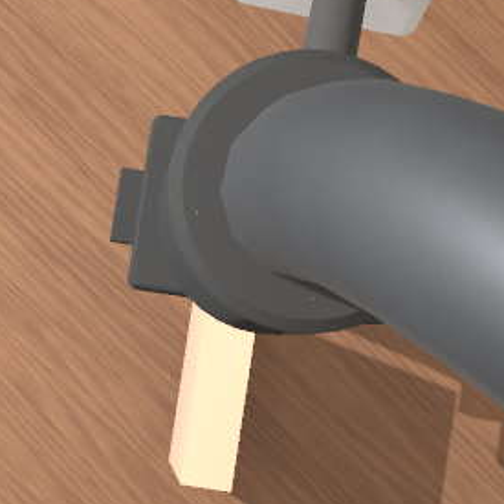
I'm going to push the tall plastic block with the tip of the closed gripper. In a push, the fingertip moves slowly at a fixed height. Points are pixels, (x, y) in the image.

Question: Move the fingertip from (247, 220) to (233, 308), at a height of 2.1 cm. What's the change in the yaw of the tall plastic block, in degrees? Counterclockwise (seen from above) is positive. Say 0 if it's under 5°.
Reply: 0
